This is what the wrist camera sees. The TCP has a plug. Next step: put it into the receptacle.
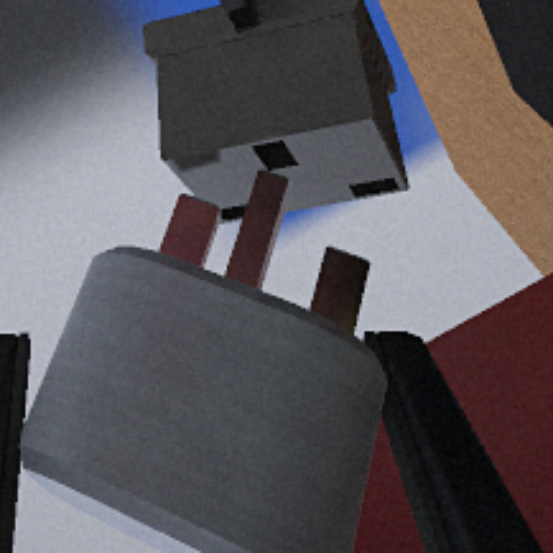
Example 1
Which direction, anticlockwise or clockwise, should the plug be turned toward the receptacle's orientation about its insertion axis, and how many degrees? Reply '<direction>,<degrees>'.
anticlockwise,17
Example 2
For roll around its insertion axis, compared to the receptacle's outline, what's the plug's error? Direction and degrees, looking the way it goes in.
Clockwise 17°
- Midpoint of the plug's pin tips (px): x=273, y=204
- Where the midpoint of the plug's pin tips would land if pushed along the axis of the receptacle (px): x=266, y=145
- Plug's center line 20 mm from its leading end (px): x=227, y=353
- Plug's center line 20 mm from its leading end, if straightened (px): x=293, y=363
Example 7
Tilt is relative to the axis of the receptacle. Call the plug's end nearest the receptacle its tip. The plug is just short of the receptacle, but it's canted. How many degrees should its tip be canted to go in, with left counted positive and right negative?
+24°
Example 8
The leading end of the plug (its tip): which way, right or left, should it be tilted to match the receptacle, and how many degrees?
Left, 24°
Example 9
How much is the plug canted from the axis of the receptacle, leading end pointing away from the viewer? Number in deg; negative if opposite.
-1
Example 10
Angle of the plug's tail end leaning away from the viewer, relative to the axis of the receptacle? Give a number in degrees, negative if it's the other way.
1
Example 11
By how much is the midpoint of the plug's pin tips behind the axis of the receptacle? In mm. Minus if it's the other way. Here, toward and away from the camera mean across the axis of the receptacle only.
-11.0
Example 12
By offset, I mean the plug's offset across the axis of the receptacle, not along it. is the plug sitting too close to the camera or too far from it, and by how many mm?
too close to the camera, 11.0 mm
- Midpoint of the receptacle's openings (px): x=289, y=176
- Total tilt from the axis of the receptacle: 24°
